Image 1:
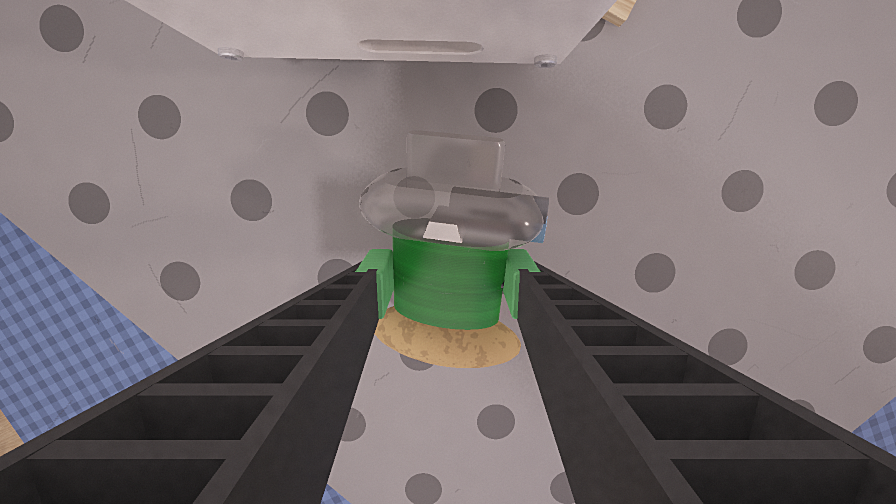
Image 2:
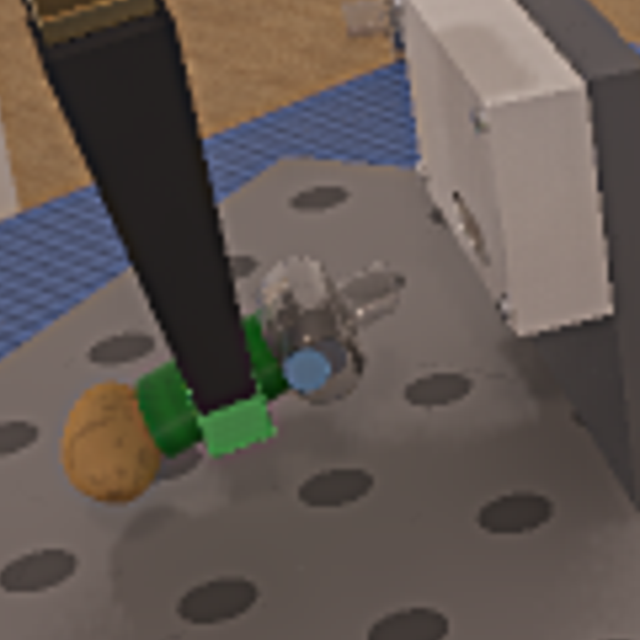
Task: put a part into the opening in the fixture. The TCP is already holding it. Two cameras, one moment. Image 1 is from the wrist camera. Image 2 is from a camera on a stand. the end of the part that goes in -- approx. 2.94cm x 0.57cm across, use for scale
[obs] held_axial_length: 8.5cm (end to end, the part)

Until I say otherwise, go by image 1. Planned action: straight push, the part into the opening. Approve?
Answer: No. Swing the part's back end 20° toward the camera, pivoting on its tip. Twist it 11° clockwise, as seen from its back end. Shift the part 10 mm left and 5 mm toward the camera. Then guide it straight in.

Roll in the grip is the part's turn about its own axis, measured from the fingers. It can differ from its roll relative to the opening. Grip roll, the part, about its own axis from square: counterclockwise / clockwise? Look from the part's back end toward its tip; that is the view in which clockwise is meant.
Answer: counterclockwise
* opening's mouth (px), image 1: (420, 47)
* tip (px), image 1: (455, 135)
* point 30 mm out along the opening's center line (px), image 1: (419, 161)
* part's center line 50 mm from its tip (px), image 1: (447, 280)
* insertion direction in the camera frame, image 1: [0.02, -0.99, -0.16]
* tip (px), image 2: (393, 281)
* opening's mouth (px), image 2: (470, 227)
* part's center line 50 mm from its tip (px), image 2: (207, 388)
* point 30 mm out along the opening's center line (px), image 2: (350, 254)
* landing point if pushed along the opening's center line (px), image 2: (482, 261)
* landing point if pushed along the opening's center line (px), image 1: (457, 54)

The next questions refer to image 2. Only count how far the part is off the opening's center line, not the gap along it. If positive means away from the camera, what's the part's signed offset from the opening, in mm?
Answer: -7 mm

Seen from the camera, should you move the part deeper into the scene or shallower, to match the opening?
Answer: Deeper

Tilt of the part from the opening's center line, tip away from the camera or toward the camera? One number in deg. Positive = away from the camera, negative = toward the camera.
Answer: -10

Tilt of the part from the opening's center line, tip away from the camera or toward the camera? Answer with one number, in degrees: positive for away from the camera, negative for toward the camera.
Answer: -10
